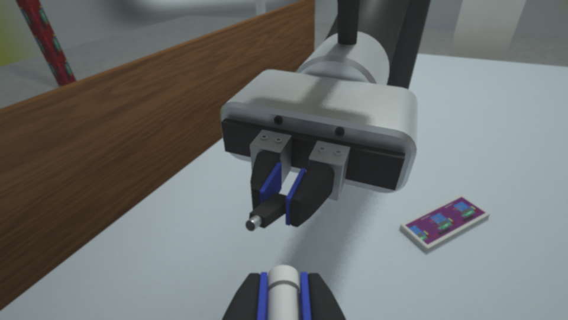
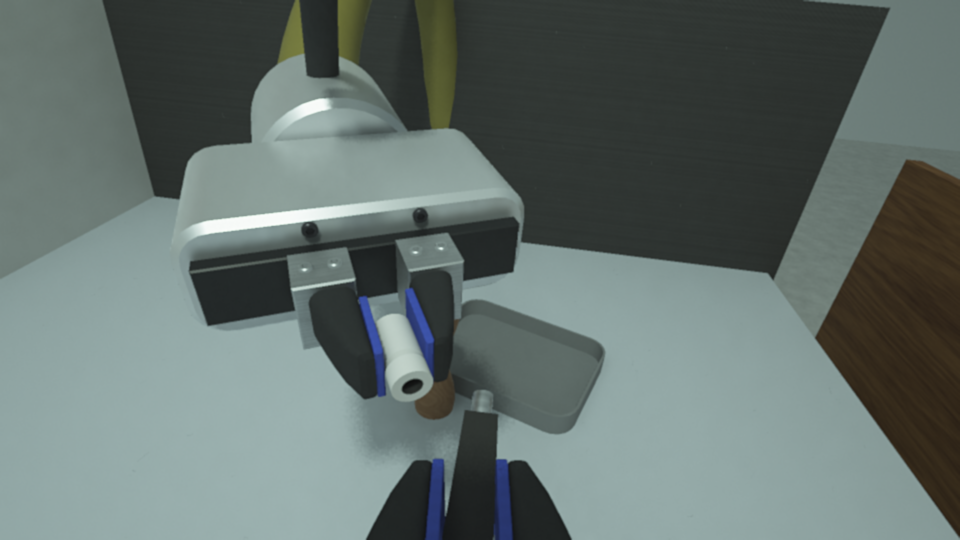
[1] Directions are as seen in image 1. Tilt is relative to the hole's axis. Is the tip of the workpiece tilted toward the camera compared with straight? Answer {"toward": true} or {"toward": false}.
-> {"toward": true}
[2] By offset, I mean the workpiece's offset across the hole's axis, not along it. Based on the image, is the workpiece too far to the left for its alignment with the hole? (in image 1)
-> Yes
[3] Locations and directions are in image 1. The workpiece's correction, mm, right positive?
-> 12.8 mm
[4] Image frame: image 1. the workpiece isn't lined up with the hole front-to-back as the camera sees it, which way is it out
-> forward, toward the camera
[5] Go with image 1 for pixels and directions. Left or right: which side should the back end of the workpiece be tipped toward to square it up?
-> Left
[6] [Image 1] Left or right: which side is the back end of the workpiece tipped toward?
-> Right
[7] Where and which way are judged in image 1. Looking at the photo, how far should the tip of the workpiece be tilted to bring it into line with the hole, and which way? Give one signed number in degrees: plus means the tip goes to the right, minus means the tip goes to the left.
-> 27°
